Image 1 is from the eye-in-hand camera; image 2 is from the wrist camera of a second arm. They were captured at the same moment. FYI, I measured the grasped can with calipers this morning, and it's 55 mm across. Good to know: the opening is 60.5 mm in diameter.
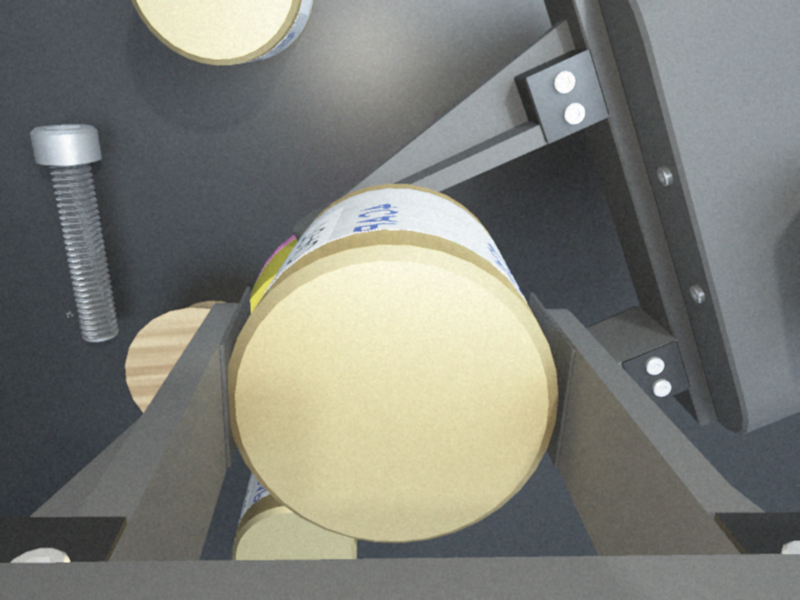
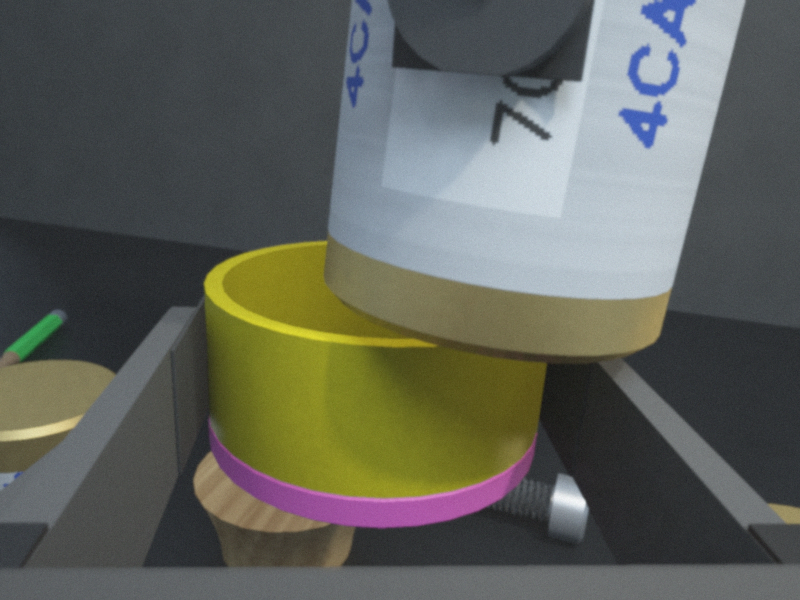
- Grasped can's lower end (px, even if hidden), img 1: (396, 289)
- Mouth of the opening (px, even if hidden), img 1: (355, 364)
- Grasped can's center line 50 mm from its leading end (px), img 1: (393, 372)
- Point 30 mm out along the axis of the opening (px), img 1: (354, 425)
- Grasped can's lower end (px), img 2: (485, 304)
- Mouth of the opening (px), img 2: (381, 280)
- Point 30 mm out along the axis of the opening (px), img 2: (390, 122)
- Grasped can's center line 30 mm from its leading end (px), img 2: (517, 122)
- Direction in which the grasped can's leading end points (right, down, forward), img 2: [-0.13, 0.95, 0.27]
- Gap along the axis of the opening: 2.3 mm
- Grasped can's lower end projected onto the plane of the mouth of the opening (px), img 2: (484, 317)
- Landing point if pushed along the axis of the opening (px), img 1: (395, 285)
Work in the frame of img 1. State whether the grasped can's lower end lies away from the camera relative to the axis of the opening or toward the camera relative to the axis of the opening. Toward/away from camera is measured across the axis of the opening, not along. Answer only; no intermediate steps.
Toward
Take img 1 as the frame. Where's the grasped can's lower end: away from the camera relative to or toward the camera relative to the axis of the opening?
Toward
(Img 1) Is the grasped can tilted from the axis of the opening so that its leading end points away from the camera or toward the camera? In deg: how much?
Away, 3.2°
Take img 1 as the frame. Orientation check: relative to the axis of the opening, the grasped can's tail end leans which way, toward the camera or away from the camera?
Toward
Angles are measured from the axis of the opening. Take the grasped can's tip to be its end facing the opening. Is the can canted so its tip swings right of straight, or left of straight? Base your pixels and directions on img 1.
Right
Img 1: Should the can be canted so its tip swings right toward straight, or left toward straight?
Left
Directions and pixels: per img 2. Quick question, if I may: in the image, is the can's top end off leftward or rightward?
It is off 4.0° rightward.
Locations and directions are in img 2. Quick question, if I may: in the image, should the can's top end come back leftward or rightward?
It should come back 4.0° leftward.
